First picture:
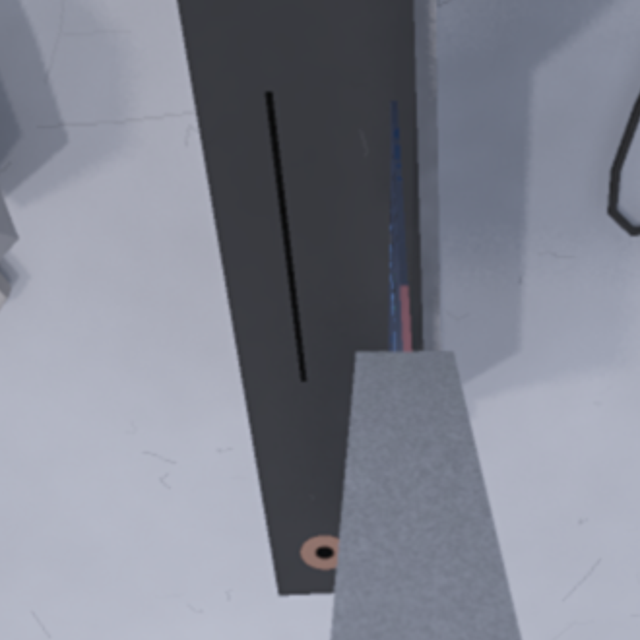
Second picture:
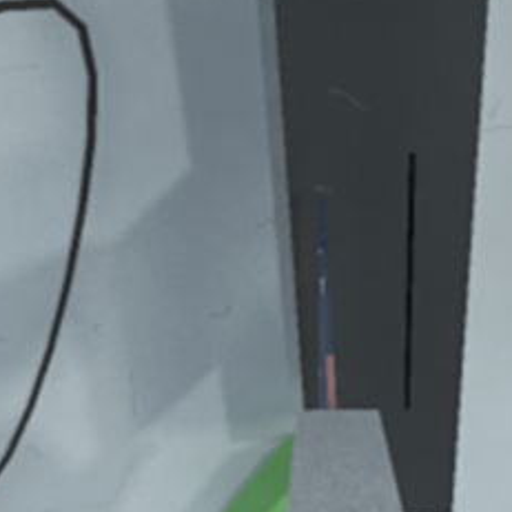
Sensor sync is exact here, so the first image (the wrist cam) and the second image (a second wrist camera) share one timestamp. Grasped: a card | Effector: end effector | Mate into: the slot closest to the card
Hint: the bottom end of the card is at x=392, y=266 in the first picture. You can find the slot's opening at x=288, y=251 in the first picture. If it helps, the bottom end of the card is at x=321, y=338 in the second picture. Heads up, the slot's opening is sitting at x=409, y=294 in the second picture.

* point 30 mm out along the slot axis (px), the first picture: x=280, y=362
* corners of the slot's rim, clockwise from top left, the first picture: x=265, y=98, x=273, y=98, x=306, y=376, x=300, y=377
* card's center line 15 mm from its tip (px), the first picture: x=394, y=322
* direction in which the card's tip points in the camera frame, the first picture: [0.00, -0.74, 0.67]
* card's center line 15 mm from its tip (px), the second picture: x=323, y=385
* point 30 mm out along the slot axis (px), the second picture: x=423, y=386
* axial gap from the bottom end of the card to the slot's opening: 10 mm
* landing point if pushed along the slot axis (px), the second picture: x=320, y=310
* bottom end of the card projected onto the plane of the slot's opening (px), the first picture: x=390, y=232

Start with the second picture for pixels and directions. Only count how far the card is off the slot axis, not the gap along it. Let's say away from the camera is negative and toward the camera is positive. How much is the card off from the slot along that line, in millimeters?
-1 mm

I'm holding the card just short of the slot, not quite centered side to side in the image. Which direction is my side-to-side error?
Leftward.

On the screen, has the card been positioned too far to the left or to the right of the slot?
It has been positioned too far to the left.

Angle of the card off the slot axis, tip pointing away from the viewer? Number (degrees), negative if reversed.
0

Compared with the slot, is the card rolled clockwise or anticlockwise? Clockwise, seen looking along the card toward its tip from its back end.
clockwise

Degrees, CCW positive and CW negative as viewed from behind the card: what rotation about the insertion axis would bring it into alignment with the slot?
3°

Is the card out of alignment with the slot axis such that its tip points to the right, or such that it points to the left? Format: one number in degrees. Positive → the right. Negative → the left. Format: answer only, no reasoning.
0
